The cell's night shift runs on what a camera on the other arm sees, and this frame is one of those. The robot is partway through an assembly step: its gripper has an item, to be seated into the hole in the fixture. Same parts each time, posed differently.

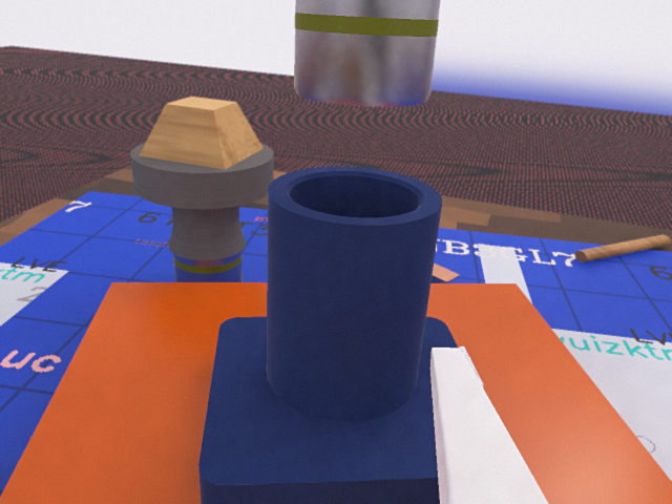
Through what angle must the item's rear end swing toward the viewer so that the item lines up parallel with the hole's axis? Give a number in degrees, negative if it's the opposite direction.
2
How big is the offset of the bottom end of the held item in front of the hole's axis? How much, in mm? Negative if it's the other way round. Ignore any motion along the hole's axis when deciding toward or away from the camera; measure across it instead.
-0.3
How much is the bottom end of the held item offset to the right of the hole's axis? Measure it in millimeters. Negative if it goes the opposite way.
-0.1
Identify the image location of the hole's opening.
(355, 191)
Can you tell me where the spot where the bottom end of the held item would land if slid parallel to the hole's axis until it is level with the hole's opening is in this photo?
(354, 191)

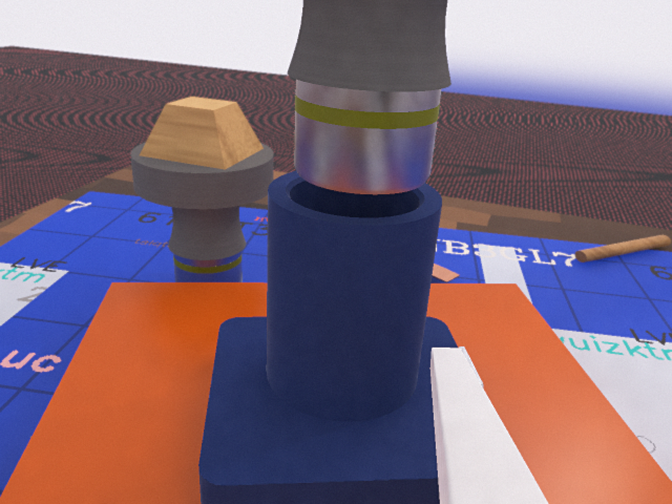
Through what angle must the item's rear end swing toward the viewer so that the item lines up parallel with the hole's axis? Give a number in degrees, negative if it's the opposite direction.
0
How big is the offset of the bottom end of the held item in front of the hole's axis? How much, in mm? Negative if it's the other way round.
6.9
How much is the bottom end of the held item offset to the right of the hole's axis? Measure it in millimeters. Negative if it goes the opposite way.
1.2
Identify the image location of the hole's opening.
(355, 191)
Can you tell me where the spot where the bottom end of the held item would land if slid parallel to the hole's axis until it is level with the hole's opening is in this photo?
(359, 202)

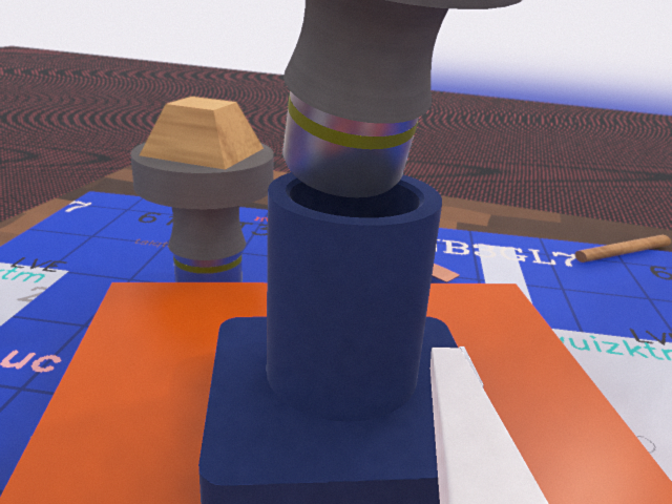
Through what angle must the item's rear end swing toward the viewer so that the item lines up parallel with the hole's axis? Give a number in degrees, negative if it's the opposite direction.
-15
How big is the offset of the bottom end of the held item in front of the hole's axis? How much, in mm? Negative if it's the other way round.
-8.7
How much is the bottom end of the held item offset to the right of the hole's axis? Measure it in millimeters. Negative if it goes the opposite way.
-3.5
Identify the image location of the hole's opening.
(355, 191)
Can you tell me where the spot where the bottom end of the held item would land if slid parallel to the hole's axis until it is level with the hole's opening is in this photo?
(341, 179)

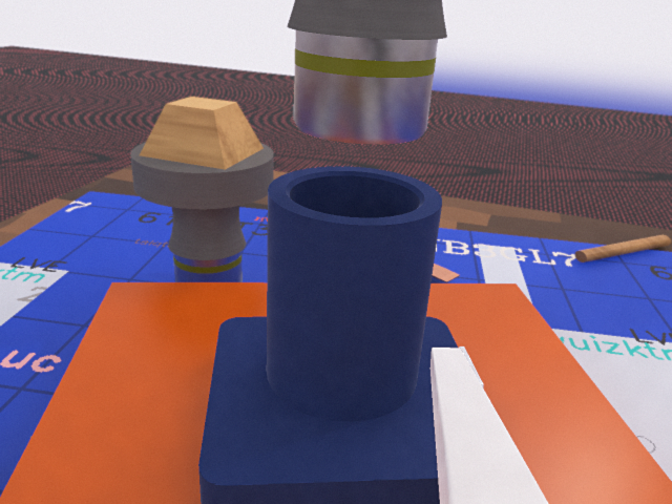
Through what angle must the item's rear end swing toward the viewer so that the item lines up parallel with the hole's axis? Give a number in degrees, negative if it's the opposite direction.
0
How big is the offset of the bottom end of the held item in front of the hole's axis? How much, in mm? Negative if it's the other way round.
0.0
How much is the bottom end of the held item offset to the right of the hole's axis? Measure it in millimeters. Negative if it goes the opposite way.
0.0
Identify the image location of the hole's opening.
(355, 191)
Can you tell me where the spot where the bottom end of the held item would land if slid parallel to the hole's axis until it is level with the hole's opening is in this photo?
(355, 191)

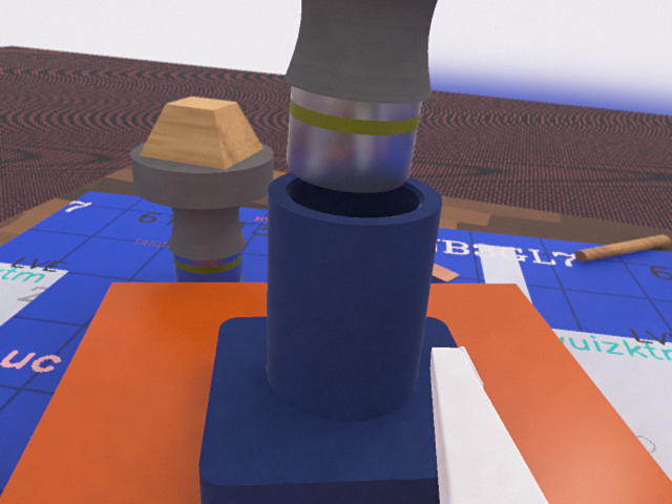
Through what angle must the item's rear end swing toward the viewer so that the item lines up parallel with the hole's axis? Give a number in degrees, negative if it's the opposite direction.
-2
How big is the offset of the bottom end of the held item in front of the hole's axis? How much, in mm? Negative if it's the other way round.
-5.8
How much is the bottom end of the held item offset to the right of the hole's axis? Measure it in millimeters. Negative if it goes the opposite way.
-2.1
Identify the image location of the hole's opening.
(355, 191)
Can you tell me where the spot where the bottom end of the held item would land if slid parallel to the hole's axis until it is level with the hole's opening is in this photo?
(346, 183)

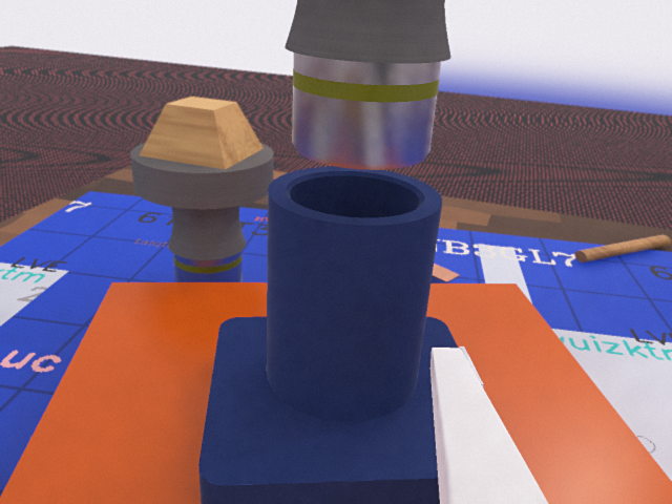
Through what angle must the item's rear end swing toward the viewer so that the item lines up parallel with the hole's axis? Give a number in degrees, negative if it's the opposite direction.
-1
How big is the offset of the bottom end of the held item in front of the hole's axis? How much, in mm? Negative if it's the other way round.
6.2
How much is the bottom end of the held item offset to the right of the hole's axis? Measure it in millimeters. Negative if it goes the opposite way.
0.5
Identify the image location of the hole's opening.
(355, 191)
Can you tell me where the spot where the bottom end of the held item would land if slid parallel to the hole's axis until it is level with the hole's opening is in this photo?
(356, 200)

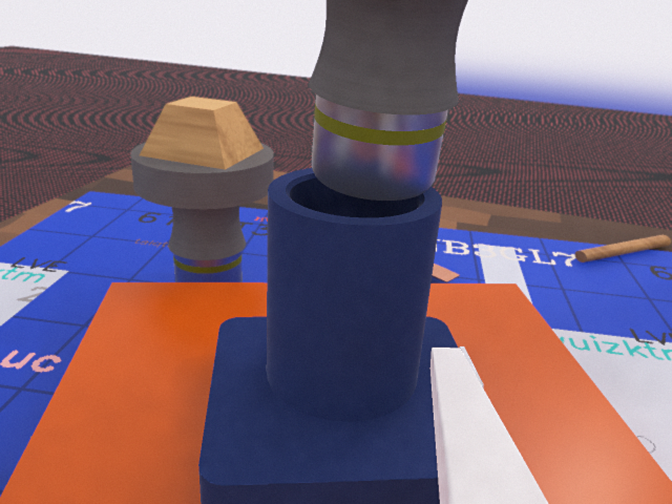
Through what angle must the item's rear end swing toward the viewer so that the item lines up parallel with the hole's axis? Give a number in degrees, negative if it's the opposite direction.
-6
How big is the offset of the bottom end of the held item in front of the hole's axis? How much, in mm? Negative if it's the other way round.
-5.6
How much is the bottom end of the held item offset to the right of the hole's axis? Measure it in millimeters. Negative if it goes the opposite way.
3.9
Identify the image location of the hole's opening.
(355, 191)
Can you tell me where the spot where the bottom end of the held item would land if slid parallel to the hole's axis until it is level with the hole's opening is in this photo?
(371, 185)

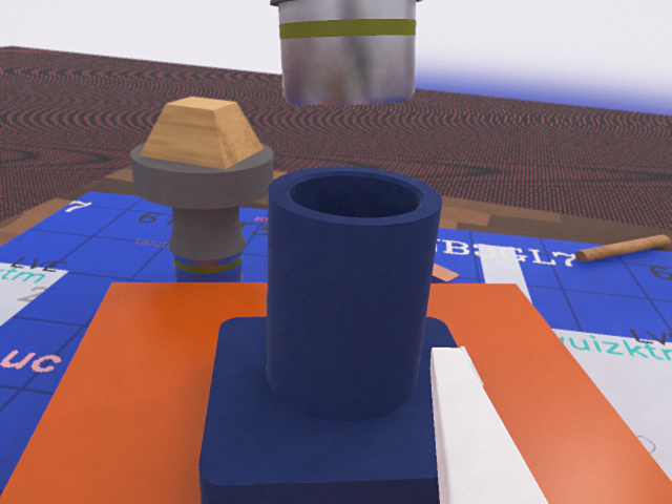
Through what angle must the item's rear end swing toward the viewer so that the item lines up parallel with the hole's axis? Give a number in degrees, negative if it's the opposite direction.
6
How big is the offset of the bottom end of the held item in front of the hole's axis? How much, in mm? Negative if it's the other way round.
-5.2
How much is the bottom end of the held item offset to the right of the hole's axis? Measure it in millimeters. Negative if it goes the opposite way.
-2.9
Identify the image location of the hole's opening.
(355, 191)
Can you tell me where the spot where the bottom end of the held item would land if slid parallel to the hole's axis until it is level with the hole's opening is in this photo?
(343, 184)
